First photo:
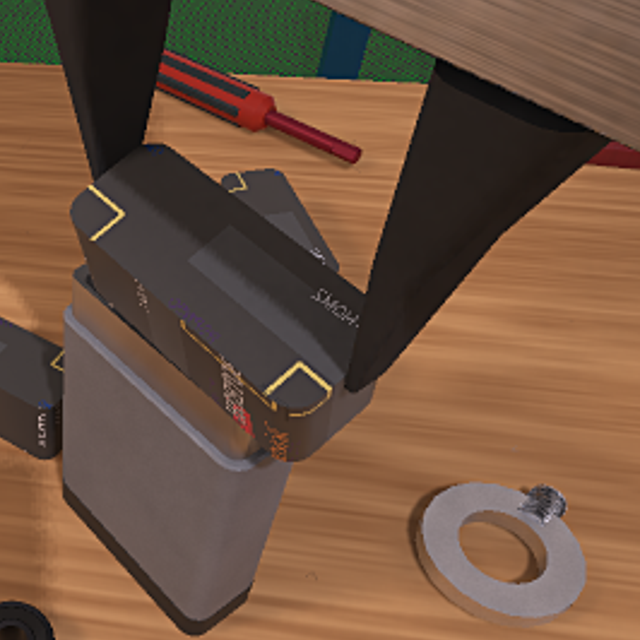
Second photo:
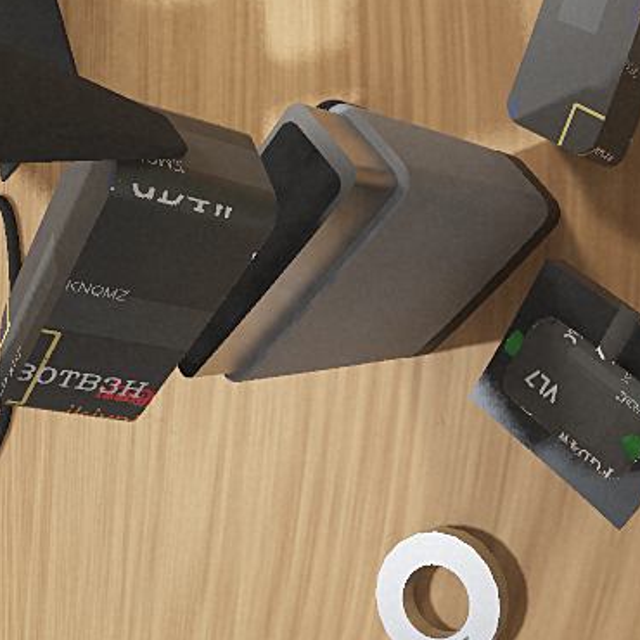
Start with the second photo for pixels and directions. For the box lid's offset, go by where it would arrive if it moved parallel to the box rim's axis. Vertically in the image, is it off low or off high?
Low
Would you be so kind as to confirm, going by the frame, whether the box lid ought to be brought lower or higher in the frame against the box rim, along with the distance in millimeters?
Higher, 7 mm
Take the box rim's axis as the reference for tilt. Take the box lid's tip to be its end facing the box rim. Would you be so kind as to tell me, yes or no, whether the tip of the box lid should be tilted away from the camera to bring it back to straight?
Yes
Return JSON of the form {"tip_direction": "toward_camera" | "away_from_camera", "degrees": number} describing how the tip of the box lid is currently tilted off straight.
{"tip_direction": "toward_camera", "degrees": 16}
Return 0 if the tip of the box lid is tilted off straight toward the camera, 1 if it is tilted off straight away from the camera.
0
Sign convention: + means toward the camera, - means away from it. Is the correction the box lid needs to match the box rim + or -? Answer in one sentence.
The correction is +.
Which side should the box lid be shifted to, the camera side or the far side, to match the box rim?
The camera side, 7 mm.
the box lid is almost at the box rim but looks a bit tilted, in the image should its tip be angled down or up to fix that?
its tip should be angled up.
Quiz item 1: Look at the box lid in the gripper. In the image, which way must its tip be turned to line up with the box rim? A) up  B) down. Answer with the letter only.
A
